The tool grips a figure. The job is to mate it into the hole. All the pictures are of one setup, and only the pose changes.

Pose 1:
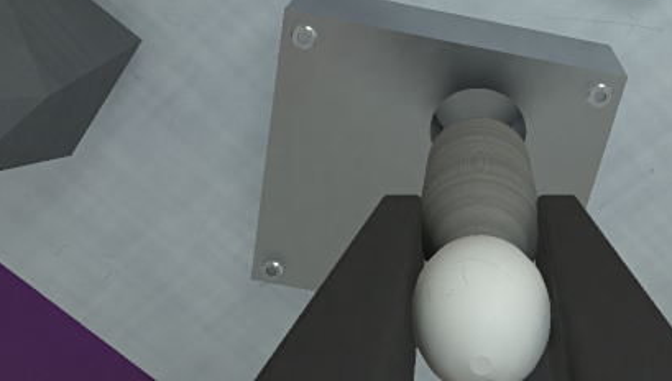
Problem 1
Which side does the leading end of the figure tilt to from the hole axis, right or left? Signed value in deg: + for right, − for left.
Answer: 0.0

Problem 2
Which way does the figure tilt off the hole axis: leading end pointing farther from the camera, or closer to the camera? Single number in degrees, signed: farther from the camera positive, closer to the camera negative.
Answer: +7.0

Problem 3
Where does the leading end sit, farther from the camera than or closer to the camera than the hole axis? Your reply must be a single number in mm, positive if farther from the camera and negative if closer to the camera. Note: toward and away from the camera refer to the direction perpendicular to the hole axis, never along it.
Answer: 0.0

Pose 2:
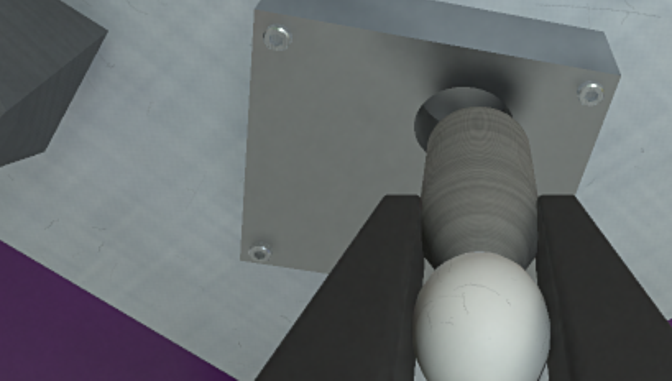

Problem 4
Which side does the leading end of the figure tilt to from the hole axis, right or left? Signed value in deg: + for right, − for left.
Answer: +0.4

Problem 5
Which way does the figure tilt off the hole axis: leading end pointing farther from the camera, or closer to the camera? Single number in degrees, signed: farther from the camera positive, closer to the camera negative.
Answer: +8.5

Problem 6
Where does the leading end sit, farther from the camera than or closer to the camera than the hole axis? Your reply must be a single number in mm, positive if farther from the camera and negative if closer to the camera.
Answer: -1.1

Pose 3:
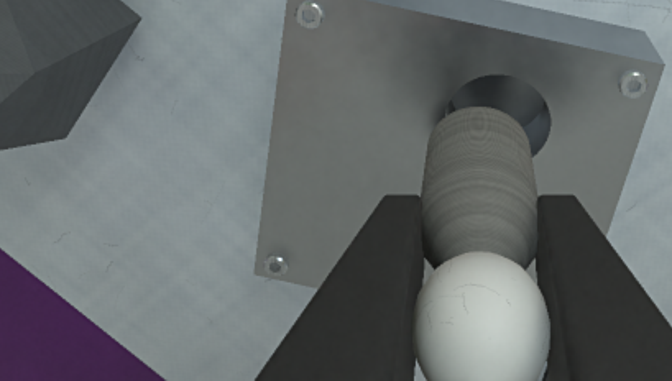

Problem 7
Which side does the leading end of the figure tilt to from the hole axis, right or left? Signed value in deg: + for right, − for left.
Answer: -2.4

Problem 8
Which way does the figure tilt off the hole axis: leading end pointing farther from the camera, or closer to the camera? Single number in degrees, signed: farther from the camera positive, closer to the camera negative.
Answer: -0.1

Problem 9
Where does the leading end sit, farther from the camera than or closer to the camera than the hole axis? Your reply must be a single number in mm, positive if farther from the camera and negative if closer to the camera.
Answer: +5.3

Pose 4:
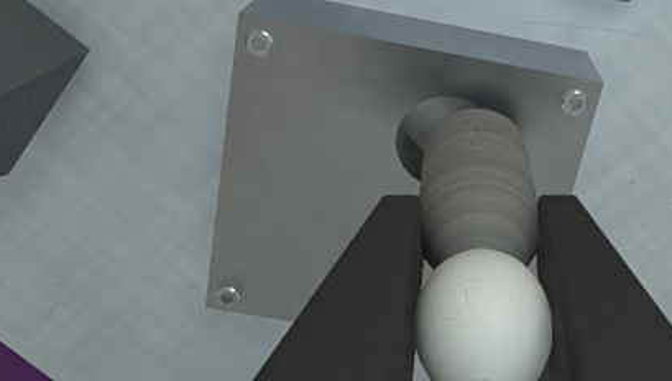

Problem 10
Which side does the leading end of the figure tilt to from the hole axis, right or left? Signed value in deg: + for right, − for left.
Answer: +0.1

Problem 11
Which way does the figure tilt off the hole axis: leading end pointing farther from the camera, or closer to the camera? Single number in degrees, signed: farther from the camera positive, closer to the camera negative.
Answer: -1.0

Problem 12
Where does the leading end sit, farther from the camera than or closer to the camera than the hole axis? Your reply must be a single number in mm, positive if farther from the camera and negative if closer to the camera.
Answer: -0.5

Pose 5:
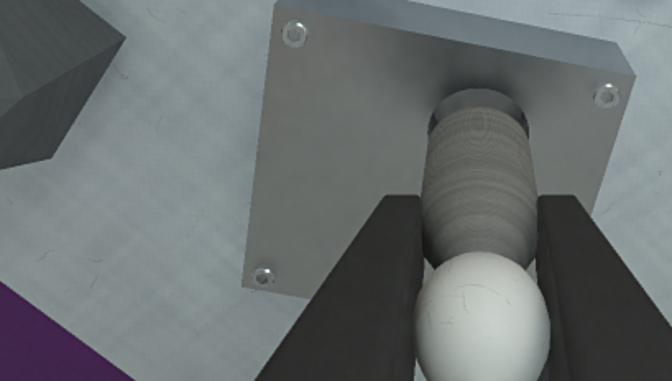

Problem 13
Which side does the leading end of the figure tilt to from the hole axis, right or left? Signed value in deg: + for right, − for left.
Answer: 0.0

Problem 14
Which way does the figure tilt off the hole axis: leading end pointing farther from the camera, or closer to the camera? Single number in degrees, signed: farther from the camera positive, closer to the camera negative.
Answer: 0.0

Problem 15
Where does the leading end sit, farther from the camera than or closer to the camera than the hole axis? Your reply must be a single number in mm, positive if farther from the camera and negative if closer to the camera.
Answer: 0.0

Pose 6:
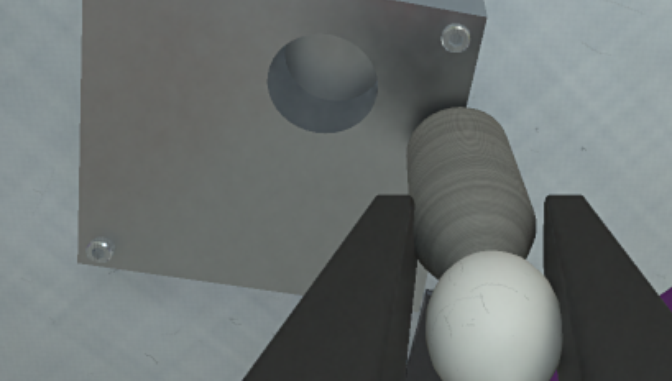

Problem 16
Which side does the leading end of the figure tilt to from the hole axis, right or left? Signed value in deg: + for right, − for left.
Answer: -5.3

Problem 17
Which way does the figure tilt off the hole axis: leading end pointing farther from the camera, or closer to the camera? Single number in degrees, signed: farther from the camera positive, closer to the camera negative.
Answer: +1.1

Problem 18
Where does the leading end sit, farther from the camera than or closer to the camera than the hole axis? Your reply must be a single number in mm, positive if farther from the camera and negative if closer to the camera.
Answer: +10.3

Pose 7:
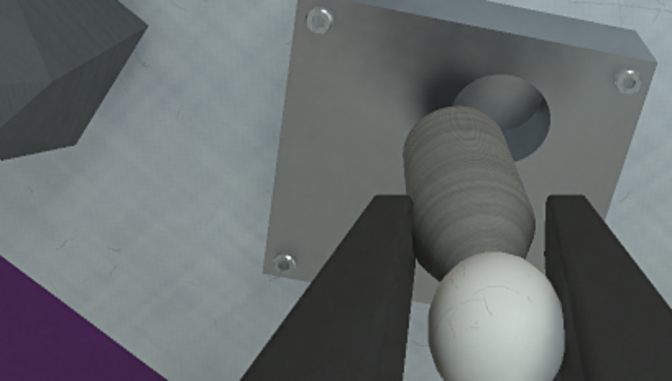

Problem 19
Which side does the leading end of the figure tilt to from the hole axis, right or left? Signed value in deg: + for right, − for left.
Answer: -9.5

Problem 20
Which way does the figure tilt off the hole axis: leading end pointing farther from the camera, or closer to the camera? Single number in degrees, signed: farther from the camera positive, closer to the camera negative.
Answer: -0.8

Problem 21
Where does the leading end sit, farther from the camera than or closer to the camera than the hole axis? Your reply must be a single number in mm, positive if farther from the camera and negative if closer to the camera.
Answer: +2.0

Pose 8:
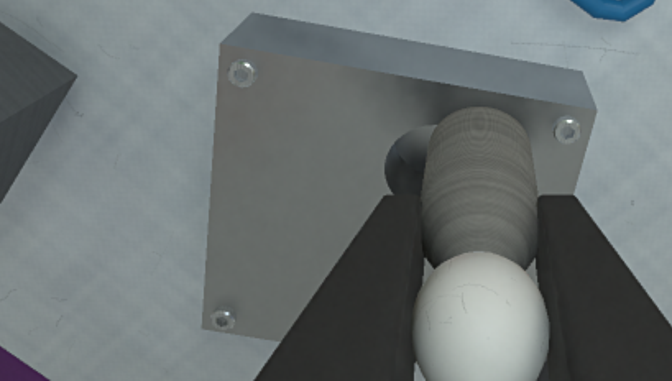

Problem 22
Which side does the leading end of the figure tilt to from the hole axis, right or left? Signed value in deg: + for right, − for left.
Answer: +0.3

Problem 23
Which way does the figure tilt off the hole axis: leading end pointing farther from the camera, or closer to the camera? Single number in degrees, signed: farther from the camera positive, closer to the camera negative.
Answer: 0.0

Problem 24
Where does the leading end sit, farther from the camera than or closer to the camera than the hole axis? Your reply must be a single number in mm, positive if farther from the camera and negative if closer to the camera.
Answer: -5.8
